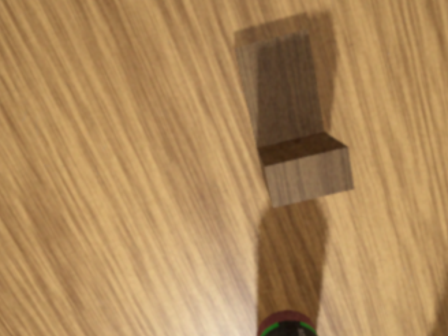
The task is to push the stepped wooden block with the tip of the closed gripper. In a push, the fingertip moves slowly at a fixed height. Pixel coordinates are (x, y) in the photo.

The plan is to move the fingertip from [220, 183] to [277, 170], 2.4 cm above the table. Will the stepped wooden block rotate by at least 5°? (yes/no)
yes
